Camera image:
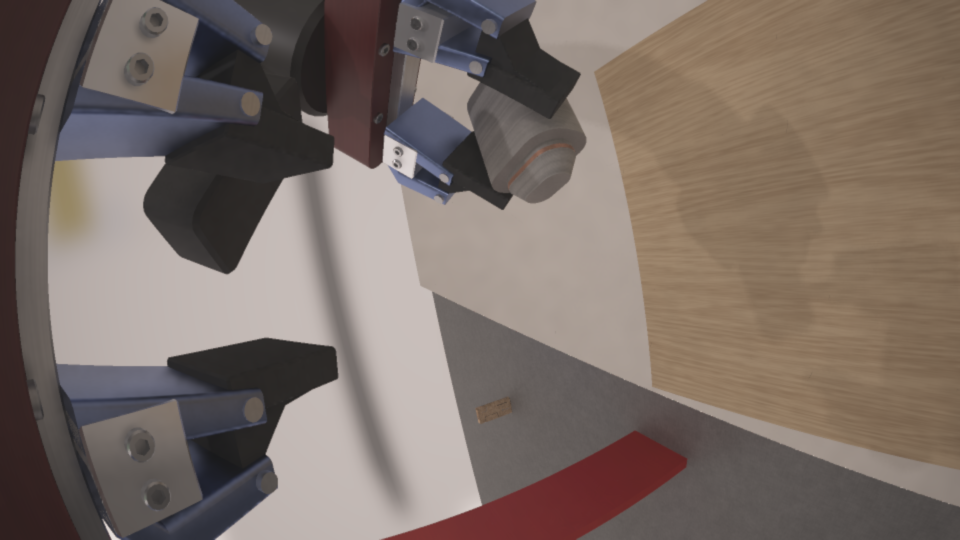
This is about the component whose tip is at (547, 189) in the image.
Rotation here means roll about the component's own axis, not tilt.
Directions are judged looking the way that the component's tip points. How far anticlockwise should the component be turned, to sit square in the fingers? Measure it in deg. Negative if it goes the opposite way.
-11.2
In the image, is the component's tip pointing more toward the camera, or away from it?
toward
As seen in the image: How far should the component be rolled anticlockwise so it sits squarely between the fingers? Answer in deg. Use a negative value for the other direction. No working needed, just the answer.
11.2
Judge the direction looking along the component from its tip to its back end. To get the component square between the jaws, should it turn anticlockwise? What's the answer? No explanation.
yes
